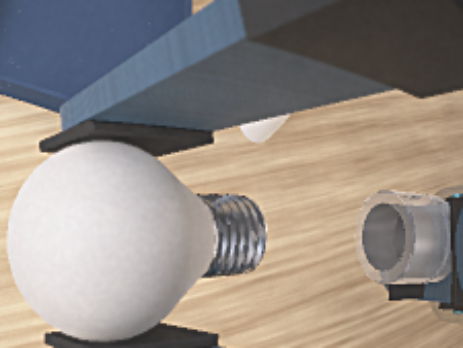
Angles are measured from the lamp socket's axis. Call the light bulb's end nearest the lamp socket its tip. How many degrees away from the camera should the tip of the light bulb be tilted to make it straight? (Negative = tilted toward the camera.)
-12°

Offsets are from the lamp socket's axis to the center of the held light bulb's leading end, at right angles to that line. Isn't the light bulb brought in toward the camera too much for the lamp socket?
Yes

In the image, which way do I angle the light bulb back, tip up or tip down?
Tip down

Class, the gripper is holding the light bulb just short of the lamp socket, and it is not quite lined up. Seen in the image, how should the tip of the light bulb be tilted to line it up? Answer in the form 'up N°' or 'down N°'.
down 2°

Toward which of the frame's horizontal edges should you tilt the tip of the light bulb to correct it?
Toward the bottom edge
